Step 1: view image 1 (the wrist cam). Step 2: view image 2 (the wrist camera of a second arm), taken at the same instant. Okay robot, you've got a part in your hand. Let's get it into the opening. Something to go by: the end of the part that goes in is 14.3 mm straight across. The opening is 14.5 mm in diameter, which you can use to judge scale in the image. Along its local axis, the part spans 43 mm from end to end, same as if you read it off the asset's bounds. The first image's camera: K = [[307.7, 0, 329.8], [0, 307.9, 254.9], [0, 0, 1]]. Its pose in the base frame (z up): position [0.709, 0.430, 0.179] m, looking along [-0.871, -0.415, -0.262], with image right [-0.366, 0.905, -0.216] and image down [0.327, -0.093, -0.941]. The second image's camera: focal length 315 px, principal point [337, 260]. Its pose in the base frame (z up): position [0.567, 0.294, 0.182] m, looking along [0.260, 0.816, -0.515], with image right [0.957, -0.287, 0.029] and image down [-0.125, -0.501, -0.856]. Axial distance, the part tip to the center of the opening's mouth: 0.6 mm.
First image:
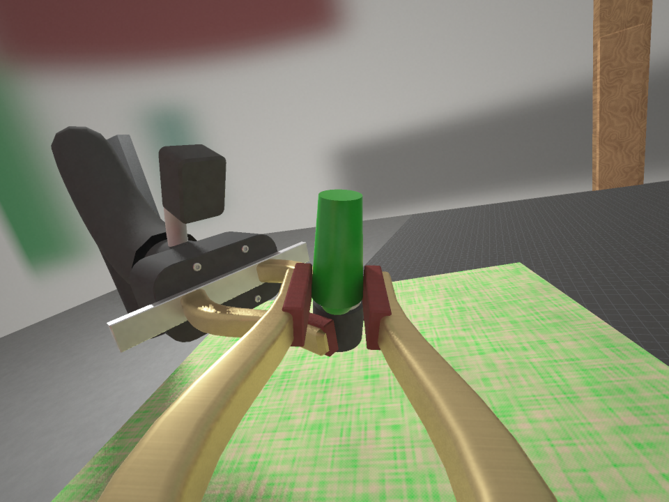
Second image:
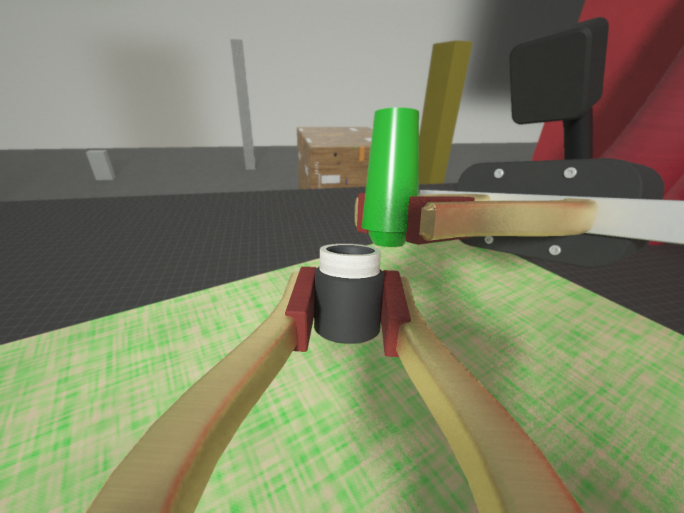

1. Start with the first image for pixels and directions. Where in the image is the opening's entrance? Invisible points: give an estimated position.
[339, 284]
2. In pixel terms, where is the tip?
[336, 306]
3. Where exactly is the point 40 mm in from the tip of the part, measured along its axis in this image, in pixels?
[340, 203]
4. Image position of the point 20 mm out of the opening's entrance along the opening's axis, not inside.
[340, 241]
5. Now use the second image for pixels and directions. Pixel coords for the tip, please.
[388, 244]
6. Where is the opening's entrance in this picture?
[350, 249]
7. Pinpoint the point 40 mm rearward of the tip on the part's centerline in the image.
[395, 121]
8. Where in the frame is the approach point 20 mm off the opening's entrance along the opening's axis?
[353, 186]
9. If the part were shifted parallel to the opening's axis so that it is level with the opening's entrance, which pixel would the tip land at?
[388, 245]
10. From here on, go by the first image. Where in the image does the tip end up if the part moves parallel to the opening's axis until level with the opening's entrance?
[336, 307]
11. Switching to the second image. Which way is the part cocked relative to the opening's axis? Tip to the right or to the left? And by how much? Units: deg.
right, 1 degree
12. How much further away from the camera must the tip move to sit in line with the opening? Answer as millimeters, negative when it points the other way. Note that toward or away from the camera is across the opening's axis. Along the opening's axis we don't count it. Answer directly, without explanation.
-10.4
